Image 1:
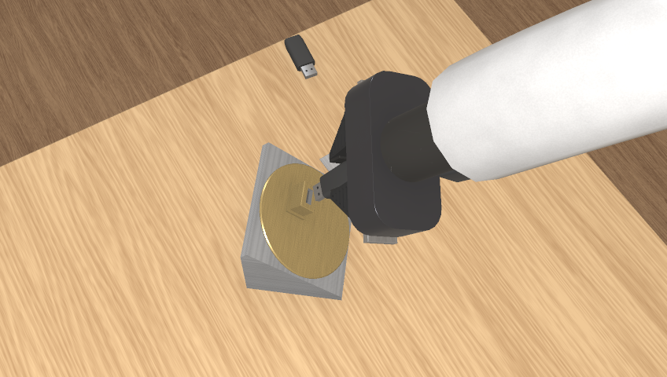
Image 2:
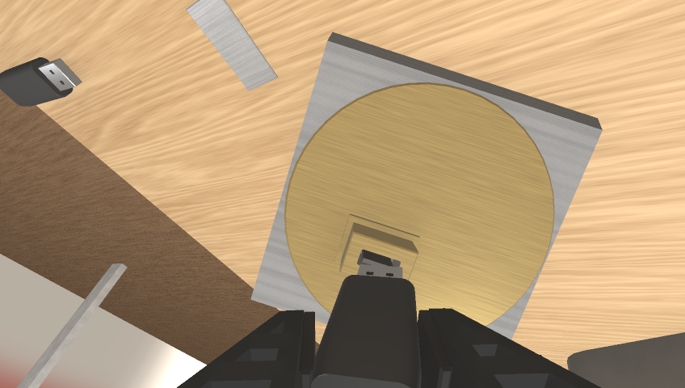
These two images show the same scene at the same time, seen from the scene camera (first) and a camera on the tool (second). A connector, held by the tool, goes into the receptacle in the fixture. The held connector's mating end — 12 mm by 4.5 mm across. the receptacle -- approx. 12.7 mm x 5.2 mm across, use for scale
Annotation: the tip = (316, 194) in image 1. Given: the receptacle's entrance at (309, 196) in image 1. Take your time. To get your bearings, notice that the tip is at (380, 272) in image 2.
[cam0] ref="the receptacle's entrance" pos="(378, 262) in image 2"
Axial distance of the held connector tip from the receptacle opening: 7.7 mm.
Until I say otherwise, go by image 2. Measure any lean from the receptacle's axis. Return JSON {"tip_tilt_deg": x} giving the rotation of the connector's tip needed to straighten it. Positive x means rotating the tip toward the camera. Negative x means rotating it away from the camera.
{"tip_tilt_deg": -2}
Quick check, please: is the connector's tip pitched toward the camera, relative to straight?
Yes
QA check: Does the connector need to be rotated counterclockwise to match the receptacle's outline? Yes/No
No
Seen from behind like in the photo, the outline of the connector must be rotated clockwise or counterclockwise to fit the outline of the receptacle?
clockwise
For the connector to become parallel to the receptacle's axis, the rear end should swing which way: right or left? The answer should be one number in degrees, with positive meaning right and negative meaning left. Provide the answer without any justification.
+8
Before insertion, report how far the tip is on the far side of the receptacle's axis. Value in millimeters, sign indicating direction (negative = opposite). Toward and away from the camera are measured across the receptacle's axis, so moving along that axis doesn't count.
+0.2
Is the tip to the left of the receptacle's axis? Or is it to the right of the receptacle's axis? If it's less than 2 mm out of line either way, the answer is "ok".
ok
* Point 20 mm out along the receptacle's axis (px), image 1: (327, 189)
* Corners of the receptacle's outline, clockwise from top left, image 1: (308, 187), (313, 190), (310, 205), (305, 202)
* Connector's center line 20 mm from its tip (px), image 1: (332, 183)
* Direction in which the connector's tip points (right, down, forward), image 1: [-0.62, 0.39, 0.69]
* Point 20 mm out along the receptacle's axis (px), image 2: (383, 290)
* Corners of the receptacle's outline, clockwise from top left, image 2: (361, 248), (401, 261), (395, 277), (356, 264)
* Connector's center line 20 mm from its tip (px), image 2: (375, 310)
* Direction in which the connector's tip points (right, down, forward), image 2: [0.17, -0.21, 0.96]
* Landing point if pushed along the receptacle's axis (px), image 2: (379, 263)
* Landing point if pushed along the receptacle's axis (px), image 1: (309, 196)
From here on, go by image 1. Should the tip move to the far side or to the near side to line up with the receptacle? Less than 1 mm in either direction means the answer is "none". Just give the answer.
none
